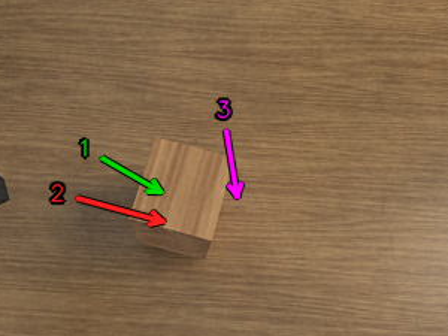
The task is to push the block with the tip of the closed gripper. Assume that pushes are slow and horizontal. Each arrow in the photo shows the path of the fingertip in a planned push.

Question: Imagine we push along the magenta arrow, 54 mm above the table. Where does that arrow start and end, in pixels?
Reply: From (226, 131) to (237, 196)

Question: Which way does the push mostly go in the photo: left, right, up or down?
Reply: down

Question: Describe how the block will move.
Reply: It slides, and turns clockwise by about 40° (seen from above).
